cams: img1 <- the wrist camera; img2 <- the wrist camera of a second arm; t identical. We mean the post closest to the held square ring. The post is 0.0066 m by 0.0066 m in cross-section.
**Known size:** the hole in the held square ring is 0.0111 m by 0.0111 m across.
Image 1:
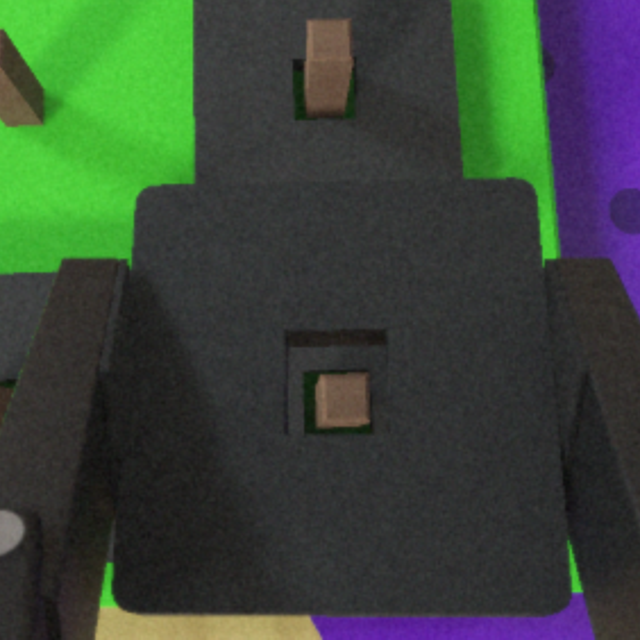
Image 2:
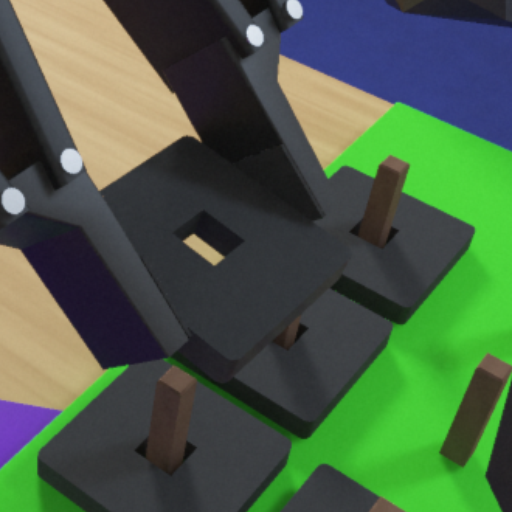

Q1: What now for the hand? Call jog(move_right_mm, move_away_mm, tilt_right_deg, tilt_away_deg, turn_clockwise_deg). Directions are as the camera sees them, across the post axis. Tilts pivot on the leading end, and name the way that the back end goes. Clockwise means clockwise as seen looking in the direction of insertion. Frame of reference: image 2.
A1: jog(-0.3, -2.8, -10, 1, -2)

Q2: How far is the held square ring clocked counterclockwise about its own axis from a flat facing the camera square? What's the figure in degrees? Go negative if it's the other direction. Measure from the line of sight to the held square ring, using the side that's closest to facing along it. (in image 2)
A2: -20
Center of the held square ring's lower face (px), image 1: (338, 395)
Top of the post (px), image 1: (345, 398)
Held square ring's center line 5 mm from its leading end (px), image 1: (337, 386)
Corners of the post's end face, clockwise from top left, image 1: (325, 378), (364, 377), (366, 417), (326, 419)
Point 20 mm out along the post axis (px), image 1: (353, 391)
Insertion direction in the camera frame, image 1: [0.00, 0.27, 0.96]
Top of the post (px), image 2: (177, 379)
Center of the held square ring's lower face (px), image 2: (198, 261)
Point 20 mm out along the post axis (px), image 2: (187, 319)
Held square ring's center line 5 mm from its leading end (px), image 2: (205, 244)
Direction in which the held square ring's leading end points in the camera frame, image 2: [-0.19, 0.70, 0.69]
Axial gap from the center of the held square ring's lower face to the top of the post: 0.0348 m
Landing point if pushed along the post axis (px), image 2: (180, 370)
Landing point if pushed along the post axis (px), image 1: (327, 406)
